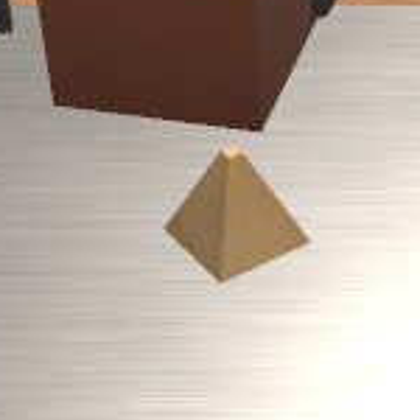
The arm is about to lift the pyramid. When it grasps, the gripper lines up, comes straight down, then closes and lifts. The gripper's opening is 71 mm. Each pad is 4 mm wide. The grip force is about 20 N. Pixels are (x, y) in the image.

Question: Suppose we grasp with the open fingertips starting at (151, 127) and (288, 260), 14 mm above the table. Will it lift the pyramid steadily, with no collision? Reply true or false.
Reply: true
